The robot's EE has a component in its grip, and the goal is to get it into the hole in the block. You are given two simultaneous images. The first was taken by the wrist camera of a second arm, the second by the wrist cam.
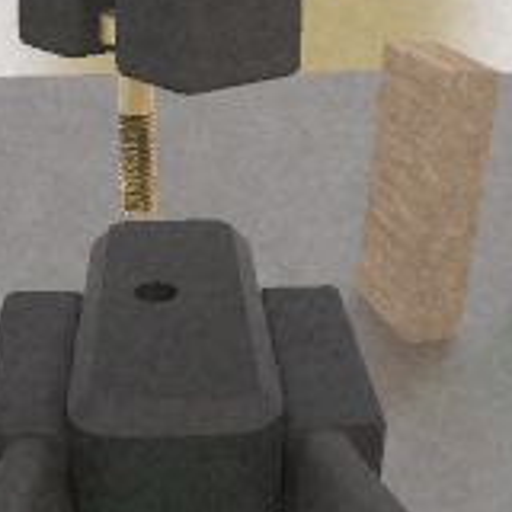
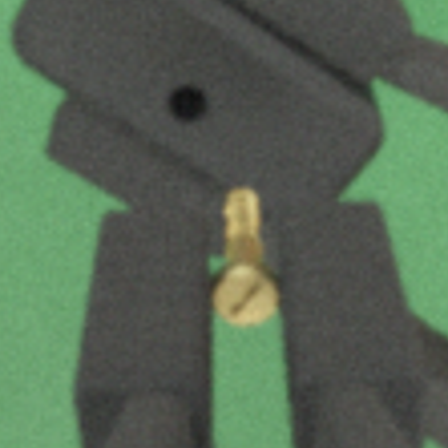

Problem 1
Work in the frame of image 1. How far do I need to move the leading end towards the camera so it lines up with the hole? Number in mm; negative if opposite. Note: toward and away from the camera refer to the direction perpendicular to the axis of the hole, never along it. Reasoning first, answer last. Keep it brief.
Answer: Image 1: leading end at (138, 209), hole at (155, 292)
Image 2: leading end at (241, 201), hole at (188, 104)
Let g be the gap along the axis, d the offset away from image 1's camera, and s the offset to the right in image 1
s ≈ -1.2 mm
In image 1 it looks 6.8 mm out along the axis: 0.89 g + 0.46 d = 6.8
In image 2 it looks 5.5 mm across the axis (right is positive): -0.86 d + 0.51 s = 5.5
Solving: g = 11.3 mm, d = -7.1 mm
Answer: -7.1
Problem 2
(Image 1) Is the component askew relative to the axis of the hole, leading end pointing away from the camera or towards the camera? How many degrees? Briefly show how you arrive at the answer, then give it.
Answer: If it were straight, the component would be seen about 68° from end-on
It's seen about 68° from end-on
Its tail end leans 68 - 68 = 0°
Answer: 0°
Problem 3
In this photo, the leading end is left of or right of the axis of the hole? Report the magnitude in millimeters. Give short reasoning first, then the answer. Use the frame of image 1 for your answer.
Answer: Leading end at (138, 209), hole at (155, 292)
Gap along the axis ≈ 11.4 mm
Pushed straight in, it lands at (143, 329)
Its miss has a component of 13.5 px left
Scale that way ≈ 10.92 px/mm
Offset = 13.5 / 10.92 = 1.2 mm
Answer: 1.2 mm left
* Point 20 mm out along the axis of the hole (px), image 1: (150, 86)
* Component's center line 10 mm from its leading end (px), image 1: (136, 92)
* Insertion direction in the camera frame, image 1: [-0.03, 0.94, 0.33]
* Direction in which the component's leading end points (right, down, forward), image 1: [-0.03, 0.94, 0.33]
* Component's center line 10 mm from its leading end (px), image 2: (243, 257)
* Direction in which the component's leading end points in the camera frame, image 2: [-0.11, -0.36, 0.93]
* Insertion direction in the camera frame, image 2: [-0.11, -0.36, 0.93]
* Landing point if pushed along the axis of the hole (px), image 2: (238, 148)
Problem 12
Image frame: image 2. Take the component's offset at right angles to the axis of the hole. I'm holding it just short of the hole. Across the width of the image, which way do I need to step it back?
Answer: To the left.
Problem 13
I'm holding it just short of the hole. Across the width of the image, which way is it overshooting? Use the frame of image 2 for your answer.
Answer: To the right.
